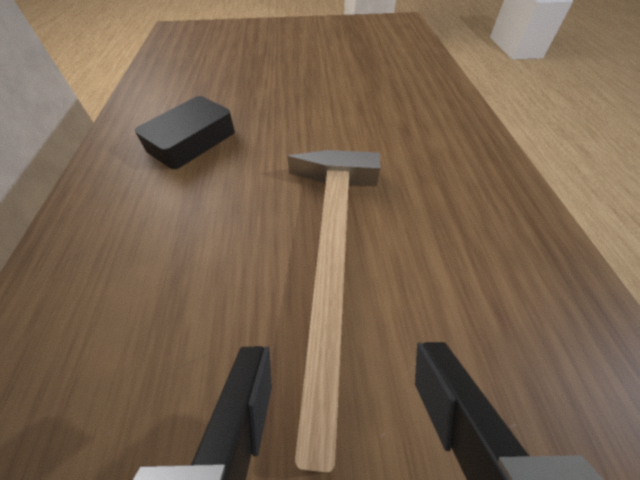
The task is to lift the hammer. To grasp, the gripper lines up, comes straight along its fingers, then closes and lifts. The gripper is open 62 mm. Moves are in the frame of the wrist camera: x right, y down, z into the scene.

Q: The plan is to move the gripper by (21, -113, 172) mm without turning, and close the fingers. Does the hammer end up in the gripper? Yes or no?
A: Yes
